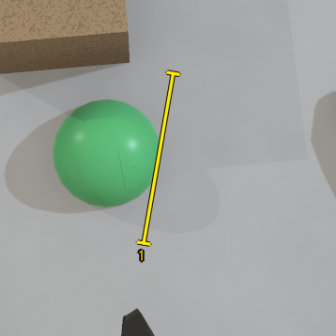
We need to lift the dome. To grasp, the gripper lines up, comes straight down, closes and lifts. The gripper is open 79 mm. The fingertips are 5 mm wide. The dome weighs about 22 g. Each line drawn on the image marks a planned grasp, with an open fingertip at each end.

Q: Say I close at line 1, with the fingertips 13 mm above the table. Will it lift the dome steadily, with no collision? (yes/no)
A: no
